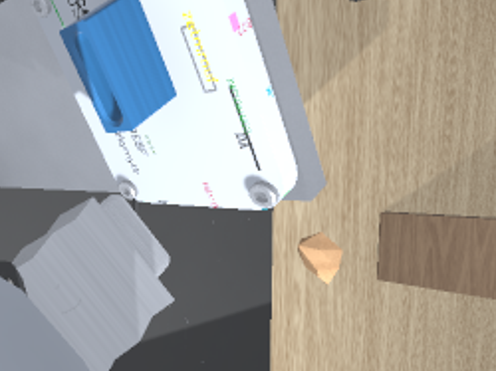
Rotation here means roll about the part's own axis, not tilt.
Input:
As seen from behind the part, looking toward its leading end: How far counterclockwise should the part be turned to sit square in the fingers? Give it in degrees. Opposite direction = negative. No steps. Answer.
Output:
-19

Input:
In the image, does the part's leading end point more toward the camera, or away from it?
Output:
Away

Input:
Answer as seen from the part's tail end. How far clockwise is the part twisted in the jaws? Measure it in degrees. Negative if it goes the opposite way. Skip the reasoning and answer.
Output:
-19

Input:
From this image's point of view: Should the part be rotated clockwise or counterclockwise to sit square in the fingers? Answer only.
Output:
Clockwise

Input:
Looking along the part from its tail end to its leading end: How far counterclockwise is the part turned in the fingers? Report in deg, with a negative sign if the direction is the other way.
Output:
19
